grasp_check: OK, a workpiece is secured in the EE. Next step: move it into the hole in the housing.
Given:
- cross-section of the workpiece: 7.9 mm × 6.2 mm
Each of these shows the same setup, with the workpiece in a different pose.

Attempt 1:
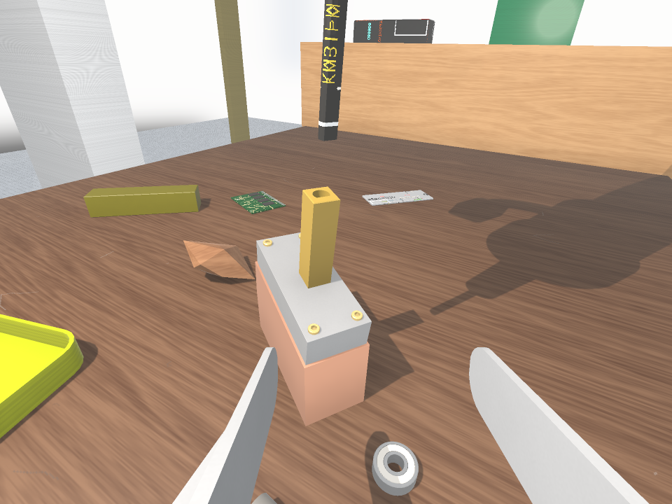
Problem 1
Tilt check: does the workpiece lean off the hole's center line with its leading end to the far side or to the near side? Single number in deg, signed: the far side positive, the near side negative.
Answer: -5

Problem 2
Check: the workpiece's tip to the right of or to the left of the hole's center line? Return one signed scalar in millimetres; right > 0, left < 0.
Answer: 1

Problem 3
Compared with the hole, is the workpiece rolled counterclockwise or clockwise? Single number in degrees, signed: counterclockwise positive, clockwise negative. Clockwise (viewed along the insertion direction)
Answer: 8

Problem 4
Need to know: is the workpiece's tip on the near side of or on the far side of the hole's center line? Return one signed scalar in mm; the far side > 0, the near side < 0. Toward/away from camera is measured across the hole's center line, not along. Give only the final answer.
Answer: -1

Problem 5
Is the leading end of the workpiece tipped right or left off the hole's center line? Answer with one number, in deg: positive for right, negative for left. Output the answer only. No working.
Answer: 1
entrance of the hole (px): [321, 194]
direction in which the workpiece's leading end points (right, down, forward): [-0.08, 0.84, 0.53]

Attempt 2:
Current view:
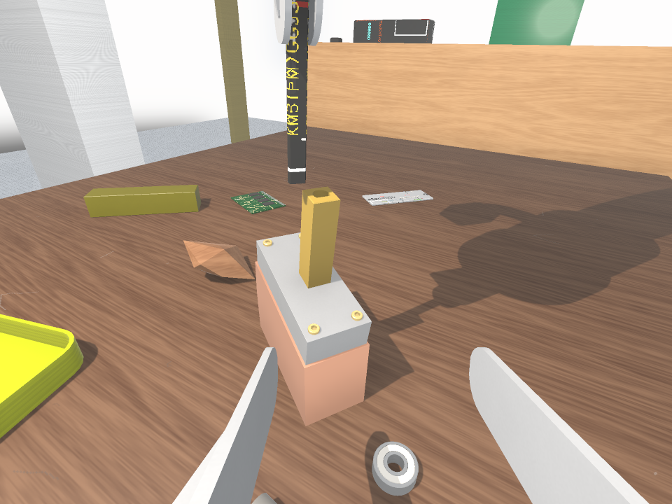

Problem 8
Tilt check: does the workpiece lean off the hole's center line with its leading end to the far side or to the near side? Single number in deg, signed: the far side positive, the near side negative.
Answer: -3

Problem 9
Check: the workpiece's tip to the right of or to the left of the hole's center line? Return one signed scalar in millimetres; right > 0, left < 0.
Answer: -11

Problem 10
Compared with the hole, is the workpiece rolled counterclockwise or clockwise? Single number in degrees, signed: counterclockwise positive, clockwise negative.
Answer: -9

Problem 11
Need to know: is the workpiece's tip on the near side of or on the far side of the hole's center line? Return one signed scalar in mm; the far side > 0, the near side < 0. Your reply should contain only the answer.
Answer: -2

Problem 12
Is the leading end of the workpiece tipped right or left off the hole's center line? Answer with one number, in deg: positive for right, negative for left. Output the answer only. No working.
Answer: 2
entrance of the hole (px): [321, 194]
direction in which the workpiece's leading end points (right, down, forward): [-0.07, 0.82, 0.56]

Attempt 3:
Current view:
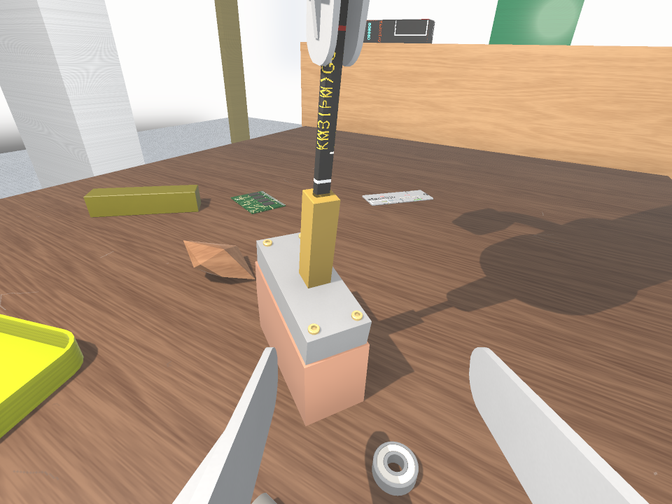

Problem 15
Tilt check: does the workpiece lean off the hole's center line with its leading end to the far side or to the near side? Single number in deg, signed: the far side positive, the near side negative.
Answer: 0

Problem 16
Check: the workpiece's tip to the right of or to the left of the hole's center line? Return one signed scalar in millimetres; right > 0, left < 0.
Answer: 0

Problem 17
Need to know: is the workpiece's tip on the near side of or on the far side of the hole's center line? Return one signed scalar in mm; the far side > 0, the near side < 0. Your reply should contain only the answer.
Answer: 0

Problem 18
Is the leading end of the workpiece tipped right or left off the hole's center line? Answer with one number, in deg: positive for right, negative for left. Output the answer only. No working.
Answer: 0
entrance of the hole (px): [321, 194]
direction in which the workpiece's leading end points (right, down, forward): [-0.10, 0.79, 0.61]

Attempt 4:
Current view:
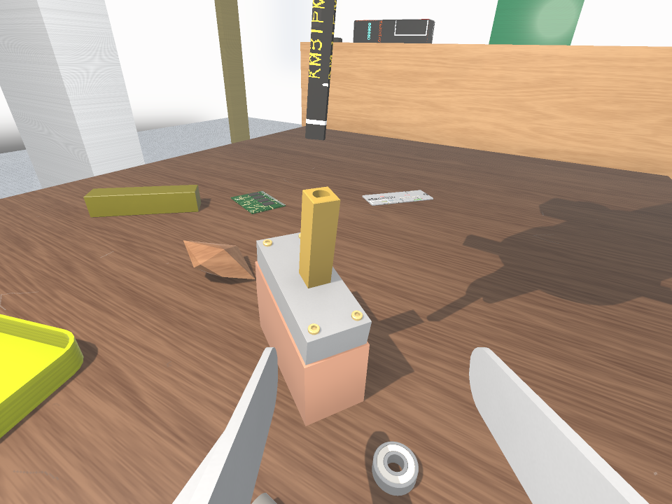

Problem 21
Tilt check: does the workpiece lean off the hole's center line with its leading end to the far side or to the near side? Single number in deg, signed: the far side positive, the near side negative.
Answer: -9

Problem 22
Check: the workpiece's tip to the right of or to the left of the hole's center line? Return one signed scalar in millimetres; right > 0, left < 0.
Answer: -4

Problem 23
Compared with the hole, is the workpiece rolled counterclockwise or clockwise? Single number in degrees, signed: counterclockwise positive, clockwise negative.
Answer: -25

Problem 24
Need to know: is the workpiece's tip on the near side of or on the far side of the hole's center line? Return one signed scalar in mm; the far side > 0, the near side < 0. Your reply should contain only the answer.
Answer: -9

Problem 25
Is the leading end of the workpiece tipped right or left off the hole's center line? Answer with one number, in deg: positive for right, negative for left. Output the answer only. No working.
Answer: 0
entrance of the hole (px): [321, 194]
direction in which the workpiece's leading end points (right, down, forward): [-0.10, 0.87, 0.48]

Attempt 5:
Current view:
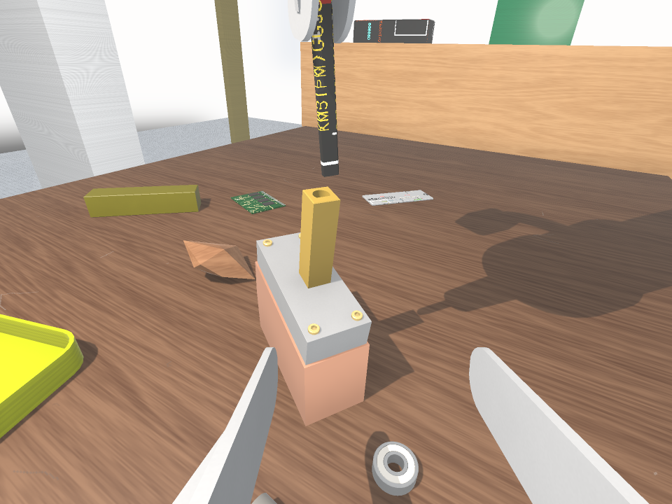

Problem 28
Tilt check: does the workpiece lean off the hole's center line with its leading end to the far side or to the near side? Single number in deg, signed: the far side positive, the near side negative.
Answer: 5

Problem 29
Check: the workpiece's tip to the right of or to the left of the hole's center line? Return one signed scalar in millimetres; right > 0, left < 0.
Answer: 3

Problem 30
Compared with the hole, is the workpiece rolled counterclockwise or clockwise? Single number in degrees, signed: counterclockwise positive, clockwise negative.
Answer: -12

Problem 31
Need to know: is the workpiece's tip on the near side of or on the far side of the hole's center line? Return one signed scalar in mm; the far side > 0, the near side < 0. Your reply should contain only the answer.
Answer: 3

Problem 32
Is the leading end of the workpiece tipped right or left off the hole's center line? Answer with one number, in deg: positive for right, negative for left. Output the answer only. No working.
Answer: 8
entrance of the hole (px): [321, 194]
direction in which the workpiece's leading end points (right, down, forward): [0.04, 0.74, 0.67]

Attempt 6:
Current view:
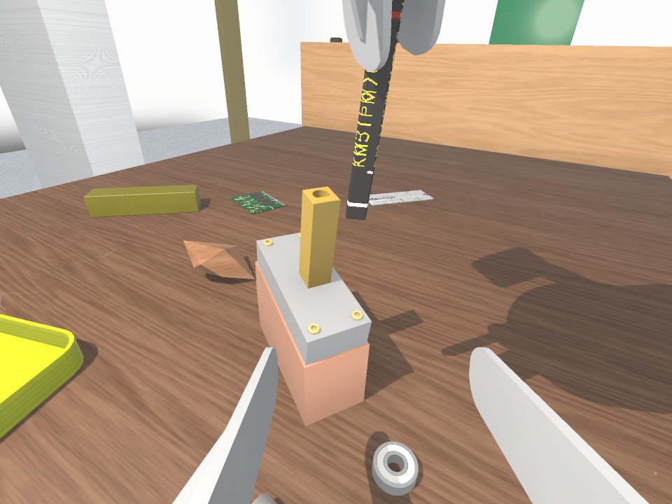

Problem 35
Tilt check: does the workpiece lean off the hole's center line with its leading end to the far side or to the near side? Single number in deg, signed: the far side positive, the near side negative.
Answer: 0

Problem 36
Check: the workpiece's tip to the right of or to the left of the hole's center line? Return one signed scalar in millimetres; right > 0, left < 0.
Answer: 15

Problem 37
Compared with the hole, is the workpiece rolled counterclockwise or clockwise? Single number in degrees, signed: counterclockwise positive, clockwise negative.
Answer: -25

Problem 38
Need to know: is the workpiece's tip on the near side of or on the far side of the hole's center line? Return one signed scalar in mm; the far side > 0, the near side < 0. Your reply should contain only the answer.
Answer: -29

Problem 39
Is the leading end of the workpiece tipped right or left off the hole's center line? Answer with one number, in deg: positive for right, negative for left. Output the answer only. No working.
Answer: 0
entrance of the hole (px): [321, 194]
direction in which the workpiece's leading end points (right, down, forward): [-0.10, 0.79, 0.61]

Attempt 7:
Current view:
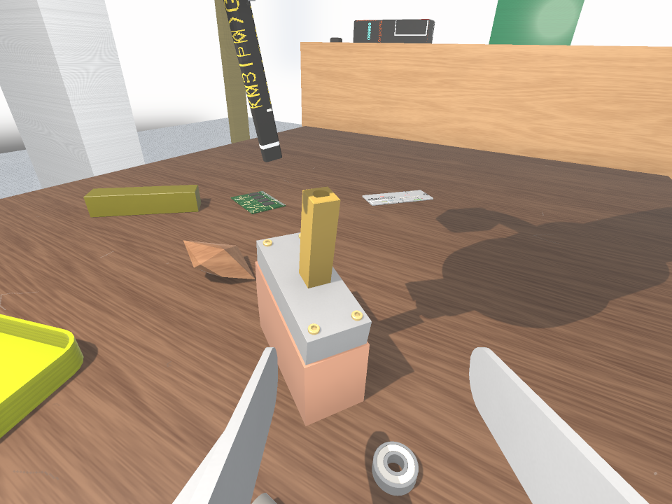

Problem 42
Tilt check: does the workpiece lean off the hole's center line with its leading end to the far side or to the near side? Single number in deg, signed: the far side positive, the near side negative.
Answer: 4

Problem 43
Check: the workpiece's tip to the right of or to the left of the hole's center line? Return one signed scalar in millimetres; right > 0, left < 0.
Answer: -21

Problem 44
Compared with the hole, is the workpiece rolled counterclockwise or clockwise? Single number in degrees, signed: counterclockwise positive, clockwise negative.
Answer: -1

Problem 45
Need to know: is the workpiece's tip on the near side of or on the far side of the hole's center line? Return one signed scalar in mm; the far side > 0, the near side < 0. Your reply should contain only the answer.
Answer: -7

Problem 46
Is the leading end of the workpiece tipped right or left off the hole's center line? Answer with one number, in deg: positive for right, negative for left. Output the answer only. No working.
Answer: 11
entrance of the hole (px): [321, 194]
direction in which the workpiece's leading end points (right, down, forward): [0.09, 0.74, 0.67]
